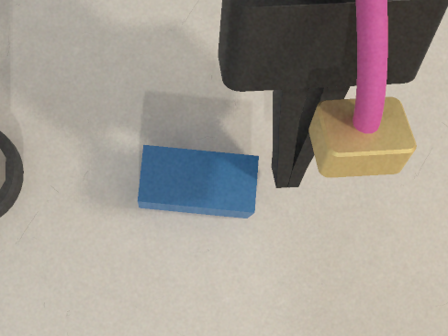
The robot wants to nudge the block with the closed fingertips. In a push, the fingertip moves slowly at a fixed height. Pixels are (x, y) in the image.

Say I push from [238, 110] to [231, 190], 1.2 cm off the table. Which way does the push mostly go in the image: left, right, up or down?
down

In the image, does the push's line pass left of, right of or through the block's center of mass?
Right of it

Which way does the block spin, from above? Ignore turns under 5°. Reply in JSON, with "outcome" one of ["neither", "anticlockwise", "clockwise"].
{"outcome": "clockwise"}
